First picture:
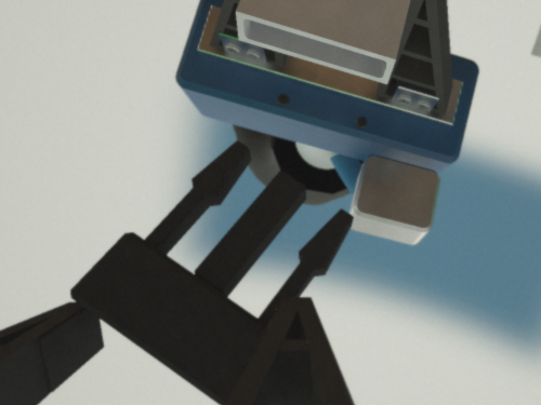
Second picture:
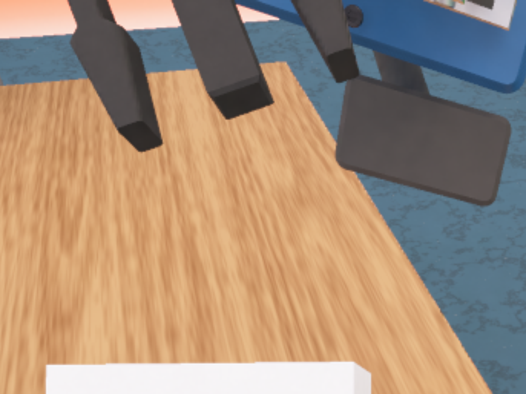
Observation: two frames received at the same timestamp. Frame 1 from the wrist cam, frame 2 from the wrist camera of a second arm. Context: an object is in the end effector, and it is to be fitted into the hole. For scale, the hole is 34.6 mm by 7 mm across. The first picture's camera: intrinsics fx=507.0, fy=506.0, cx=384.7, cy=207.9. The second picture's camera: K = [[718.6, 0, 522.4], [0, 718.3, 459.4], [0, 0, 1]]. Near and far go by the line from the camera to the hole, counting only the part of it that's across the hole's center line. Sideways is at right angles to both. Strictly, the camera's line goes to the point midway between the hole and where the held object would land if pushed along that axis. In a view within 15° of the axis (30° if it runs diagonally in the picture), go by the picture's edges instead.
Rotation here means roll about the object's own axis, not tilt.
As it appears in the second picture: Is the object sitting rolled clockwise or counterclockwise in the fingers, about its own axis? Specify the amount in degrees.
Counterclockwise, 12°
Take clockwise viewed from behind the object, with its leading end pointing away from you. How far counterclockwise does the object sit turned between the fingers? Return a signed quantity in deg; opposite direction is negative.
-12
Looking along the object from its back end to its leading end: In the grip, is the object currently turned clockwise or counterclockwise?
Clockwise
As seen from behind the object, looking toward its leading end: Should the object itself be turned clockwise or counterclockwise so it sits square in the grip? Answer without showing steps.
Counterclockwise
